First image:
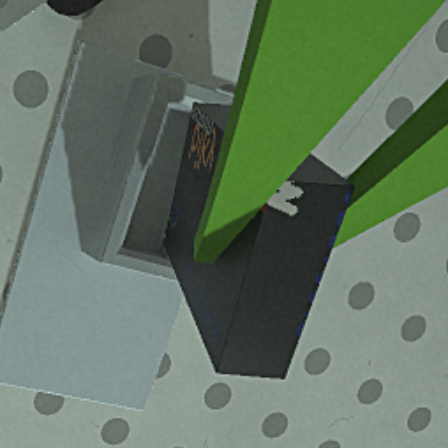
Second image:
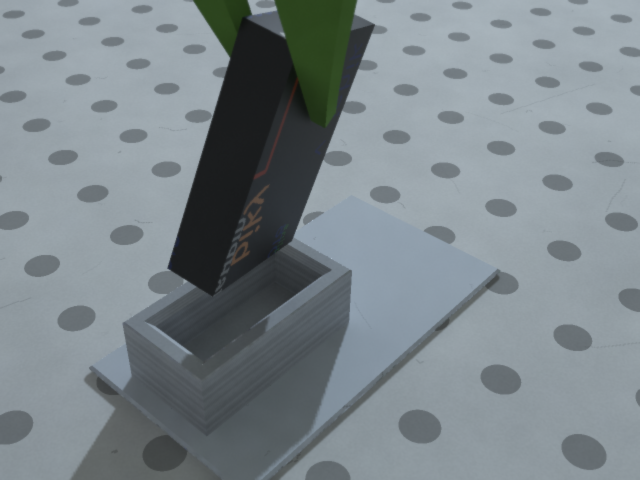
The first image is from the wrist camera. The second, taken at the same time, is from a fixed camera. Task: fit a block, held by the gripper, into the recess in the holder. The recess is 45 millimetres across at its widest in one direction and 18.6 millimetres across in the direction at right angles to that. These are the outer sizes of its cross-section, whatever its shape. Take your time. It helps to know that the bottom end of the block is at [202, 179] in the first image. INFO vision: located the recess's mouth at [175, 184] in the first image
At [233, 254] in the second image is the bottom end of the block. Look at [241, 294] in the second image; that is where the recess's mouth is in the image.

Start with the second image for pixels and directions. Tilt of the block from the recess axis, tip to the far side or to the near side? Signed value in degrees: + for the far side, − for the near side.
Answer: -5

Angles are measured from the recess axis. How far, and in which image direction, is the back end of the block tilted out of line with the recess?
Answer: 19° to the right

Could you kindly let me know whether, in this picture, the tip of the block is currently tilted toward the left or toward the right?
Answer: The tip is tilted toward the left.

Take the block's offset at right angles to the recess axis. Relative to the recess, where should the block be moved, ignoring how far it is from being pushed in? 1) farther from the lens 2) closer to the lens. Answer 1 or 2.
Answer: 1

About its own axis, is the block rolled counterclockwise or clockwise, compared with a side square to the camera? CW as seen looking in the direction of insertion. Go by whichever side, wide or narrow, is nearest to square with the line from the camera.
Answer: clockwise

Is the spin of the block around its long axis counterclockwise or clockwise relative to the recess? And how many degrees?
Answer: counterclockwise, 13°

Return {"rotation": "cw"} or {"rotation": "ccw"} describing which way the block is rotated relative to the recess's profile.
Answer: {"rotation": "ccw"}
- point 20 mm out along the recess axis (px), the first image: [208, 190]
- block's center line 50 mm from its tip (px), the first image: [257, 256]
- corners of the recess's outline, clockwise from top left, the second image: [154, 320], [274, 242], [322, 270], [203, 356]
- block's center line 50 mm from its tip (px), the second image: [295, 77]
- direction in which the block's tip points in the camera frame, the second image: [-0.32, 0.82, 0.48]
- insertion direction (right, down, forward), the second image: [-0.01, 0.79, 0.61]
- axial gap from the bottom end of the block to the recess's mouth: 15.9 mm
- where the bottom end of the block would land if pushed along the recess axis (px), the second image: [236, 300]
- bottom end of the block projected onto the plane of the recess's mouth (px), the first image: [176, 175]

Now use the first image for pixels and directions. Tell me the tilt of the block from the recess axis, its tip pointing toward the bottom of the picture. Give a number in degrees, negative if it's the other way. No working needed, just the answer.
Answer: -16

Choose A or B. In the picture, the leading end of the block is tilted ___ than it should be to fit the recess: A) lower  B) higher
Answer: B
